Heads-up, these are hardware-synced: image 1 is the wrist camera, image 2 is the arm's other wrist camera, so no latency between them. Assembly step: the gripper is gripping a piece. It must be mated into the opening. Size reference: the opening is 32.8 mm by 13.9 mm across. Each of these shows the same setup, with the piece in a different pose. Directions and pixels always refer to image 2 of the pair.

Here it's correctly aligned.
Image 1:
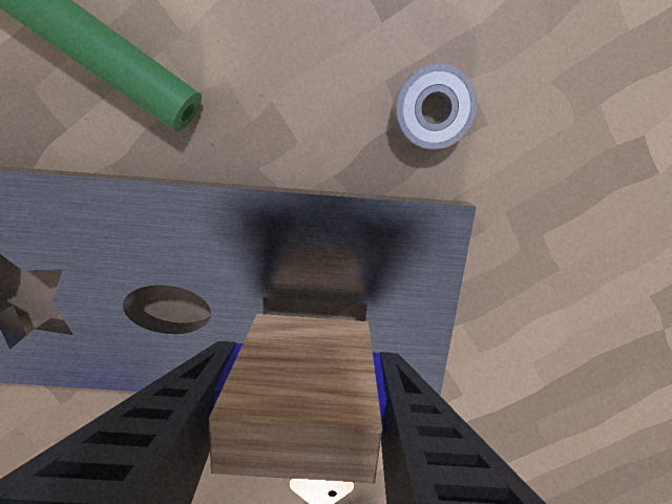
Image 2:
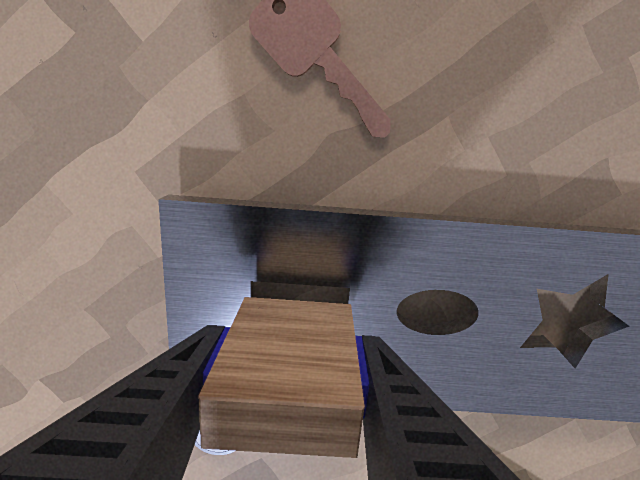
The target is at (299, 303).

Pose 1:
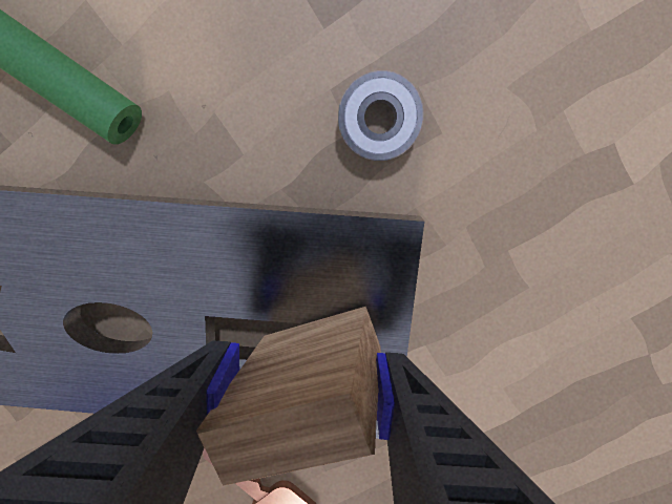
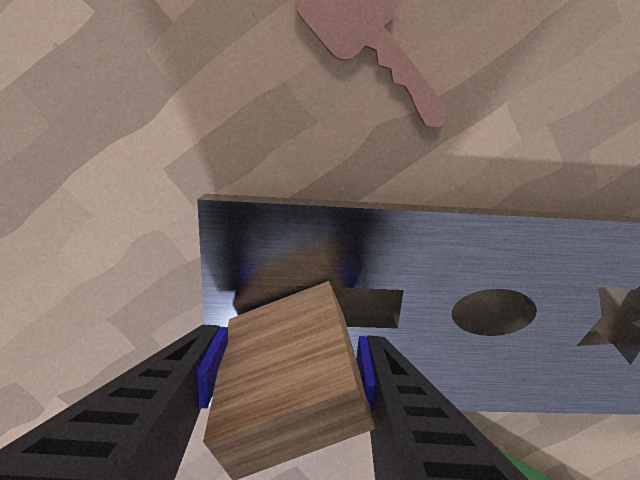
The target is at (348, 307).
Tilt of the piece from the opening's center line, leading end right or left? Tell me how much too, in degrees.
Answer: 5° left
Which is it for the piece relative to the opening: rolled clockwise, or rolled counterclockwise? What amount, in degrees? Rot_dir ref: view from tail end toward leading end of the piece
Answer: 24° counterclockwise
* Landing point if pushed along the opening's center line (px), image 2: (287, 313)
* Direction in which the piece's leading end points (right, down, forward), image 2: [-0.12, -0.38, 0.92]

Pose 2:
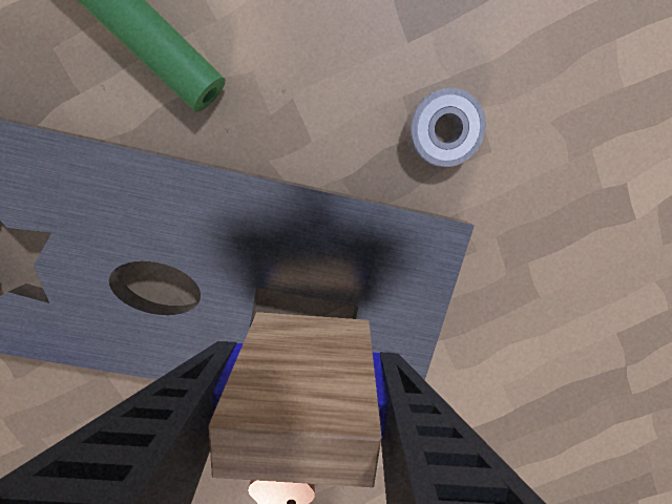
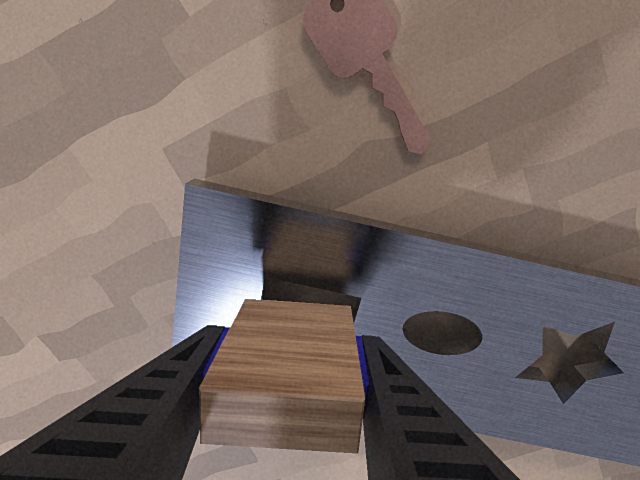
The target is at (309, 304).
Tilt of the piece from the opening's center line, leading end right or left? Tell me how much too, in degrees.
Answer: 1° left
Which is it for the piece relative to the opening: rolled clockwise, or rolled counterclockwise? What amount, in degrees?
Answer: 8° counterclockwise
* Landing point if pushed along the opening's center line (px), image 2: (300, 303)
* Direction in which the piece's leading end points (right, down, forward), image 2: [0.00, -0.26, 0.97]

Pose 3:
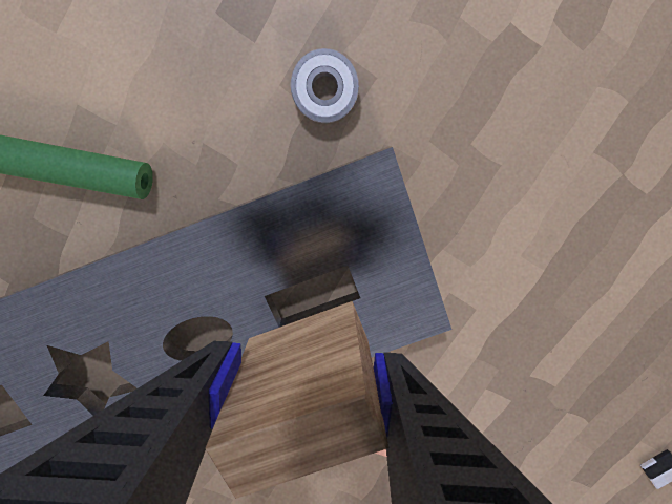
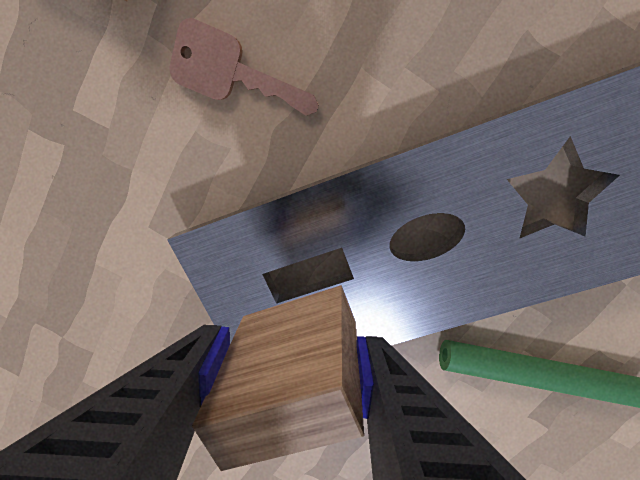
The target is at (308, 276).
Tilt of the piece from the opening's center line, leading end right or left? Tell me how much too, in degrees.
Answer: 0°
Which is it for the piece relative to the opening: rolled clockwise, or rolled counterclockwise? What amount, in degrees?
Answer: 0°
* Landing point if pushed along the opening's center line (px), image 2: (308, 276)
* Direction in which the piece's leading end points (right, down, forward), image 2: [0.04, -0.34, 0.94]
